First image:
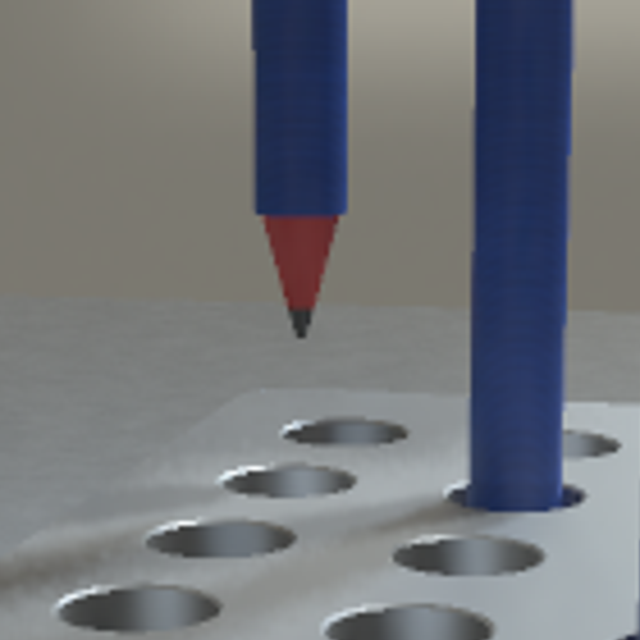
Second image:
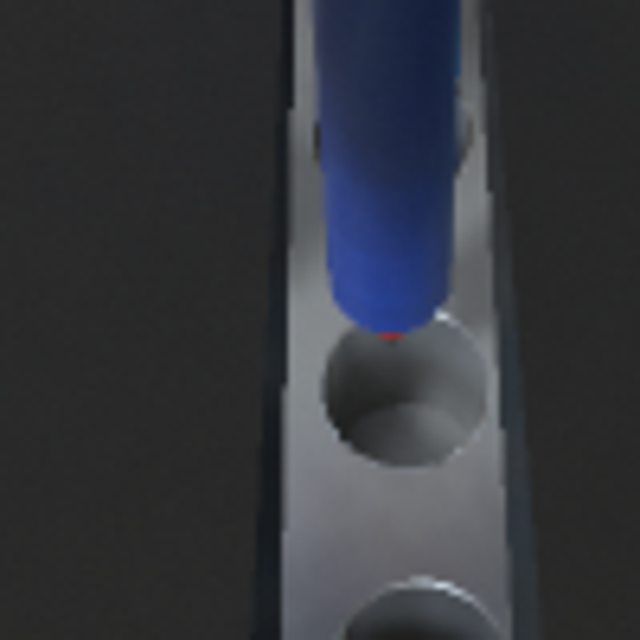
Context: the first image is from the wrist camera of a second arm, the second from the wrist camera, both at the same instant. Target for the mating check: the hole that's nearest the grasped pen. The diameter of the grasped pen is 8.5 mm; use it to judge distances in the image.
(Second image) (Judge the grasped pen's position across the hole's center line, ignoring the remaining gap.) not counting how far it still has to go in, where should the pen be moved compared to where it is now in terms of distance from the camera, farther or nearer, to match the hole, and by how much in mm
farther, 1 mm

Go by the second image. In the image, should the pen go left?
No

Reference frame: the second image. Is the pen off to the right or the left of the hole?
It's off to the left.

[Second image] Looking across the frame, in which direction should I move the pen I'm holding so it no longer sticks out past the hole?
To the right.
